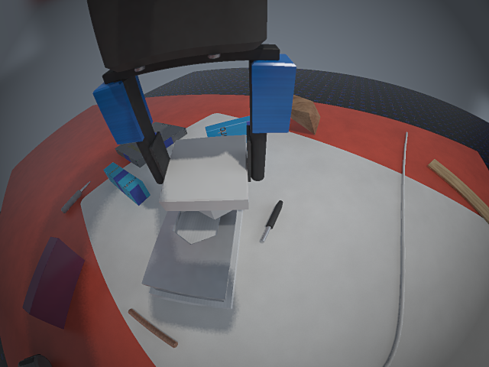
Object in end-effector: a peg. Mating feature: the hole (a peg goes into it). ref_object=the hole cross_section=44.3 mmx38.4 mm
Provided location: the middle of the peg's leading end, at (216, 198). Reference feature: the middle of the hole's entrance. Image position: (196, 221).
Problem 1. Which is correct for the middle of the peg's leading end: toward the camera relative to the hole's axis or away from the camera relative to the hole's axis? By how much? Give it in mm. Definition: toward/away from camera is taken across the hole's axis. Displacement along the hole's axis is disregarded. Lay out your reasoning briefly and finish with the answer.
Leading end at (216, 198), hole at (196, 221)
Gap along the axis ≈ 10.6 mm
Pushed straight in, it lands at (217, 206)
Its miss has a component of 9.8 px away from the camera
Scale that way ≈ 0.86 px/mm
Offset = 9.8 / 0.86 = 11.4 mm
Answer: away, 11.4 mm
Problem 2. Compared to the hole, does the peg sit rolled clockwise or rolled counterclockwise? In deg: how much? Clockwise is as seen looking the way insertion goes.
counterclockwise, 5 deg
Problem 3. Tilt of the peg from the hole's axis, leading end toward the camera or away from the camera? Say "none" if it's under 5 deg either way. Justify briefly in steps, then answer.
If it were straight, the peg would be seen about 43° from end-on
It's seen about 32° from end-on
Its rear end leans 43 - 32 = 11° toward the camera, so its leading end points away from the camera
Answer: away
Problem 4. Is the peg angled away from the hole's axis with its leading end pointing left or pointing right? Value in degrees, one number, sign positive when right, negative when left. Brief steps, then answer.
Leading end at (216, 198)
30 mm back along its center line: (209, 178)
If it were straight, that would be at (211, 172)
The difference has a component of 3.4 px left
At about 1.29 px/mm, that's 3.4 / 1.29 = 2.6 mm
Its rear end leans asin(2.6 / 30) = 5° that way, so its leading end points right
Answer: 5
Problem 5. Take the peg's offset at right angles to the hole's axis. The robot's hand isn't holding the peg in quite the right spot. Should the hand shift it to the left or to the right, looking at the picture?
It should shift it to the left.
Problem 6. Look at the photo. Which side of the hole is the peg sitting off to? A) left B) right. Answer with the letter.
B
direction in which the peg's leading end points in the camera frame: [0.05, 0.57, 0.82]
